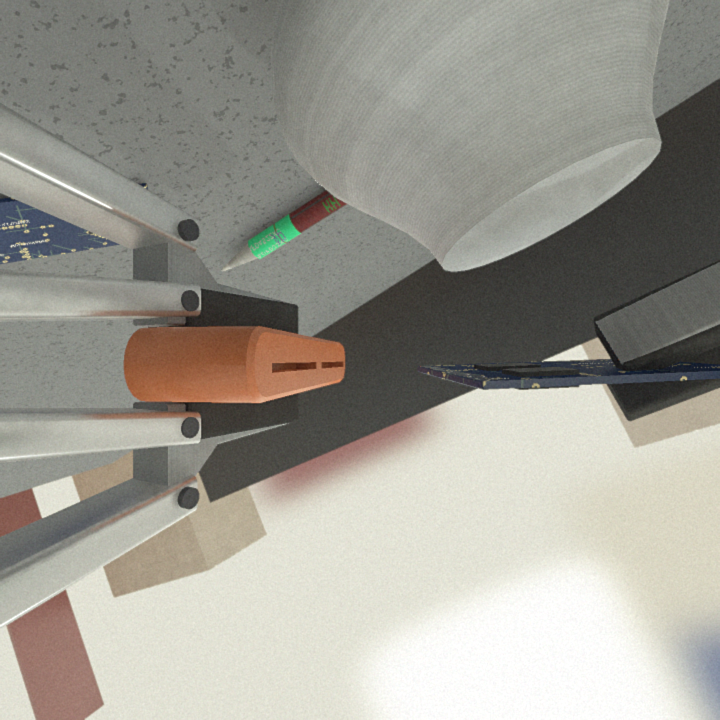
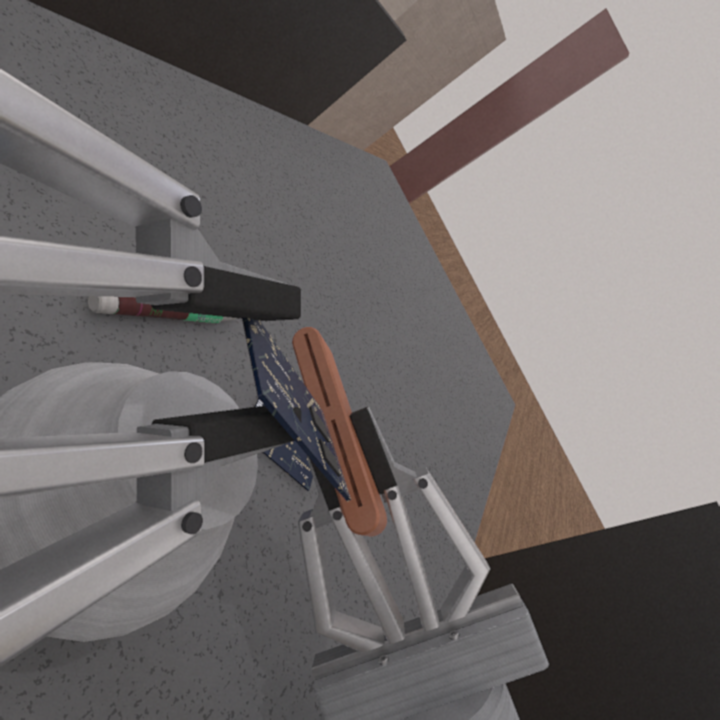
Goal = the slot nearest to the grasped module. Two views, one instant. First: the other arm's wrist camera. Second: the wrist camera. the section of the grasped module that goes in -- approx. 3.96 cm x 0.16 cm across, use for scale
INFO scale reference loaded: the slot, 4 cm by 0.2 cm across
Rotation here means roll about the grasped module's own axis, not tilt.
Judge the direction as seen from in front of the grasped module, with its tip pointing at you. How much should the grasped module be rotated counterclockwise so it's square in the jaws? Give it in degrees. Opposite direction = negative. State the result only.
32
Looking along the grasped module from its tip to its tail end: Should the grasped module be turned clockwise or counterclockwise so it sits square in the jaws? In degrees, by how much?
counterclockwise, 32 degrees
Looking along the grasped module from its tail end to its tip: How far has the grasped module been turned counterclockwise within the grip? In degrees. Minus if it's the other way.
32
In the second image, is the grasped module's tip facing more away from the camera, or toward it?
away
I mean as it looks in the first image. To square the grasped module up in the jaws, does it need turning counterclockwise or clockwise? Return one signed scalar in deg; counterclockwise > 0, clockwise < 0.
32
